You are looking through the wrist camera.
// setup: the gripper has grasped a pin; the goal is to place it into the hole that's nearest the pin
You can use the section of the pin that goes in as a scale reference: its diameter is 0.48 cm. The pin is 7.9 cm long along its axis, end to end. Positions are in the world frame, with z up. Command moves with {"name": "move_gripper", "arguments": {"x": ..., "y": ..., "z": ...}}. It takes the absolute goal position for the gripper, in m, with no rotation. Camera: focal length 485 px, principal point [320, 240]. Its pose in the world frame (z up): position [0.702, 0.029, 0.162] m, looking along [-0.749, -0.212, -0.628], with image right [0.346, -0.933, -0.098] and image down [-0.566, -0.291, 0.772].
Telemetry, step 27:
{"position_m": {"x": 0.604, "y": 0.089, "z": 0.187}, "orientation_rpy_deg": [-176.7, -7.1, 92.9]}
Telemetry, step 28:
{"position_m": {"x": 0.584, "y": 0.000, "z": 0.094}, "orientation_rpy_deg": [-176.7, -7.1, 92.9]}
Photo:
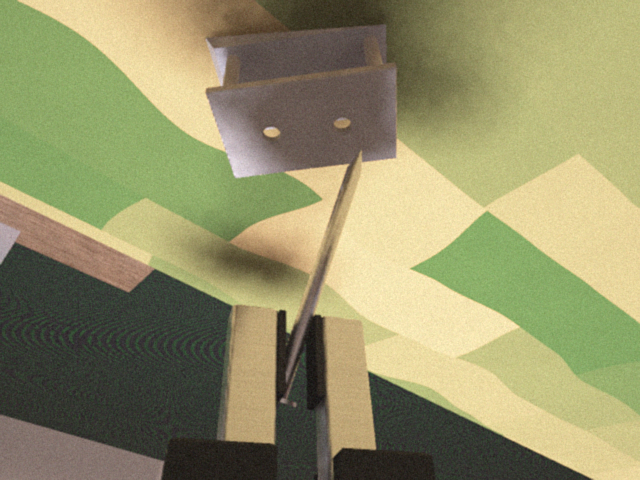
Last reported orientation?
[-176.7, -7.1, 92.9]
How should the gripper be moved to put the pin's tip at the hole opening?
{"name": "move_gripper", "arguments": {"x": 0.581, "y": 0.006, "z": 0.081}}
